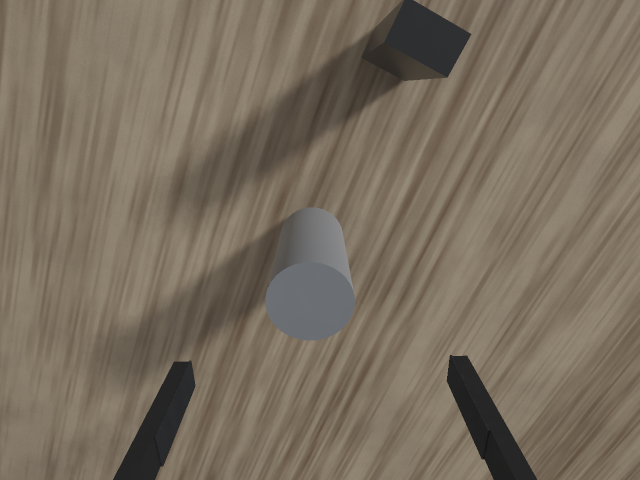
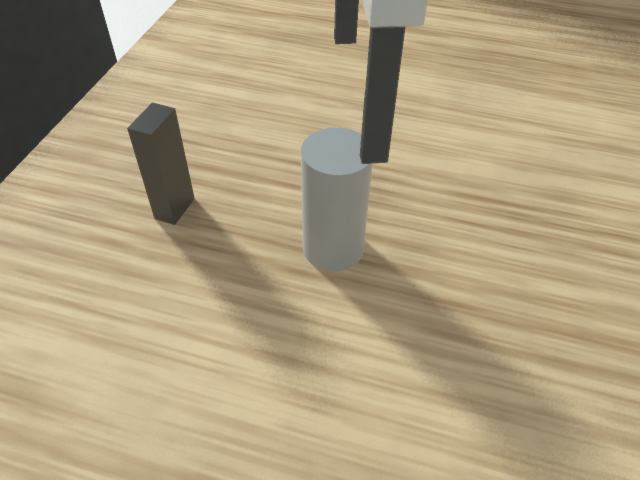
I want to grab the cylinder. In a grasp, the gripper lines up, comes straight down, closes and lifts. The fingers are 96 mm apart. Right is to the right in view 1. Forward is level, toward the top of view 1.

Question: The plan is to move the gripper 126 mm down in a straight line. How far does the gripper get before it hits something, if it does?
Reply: About 117 mm
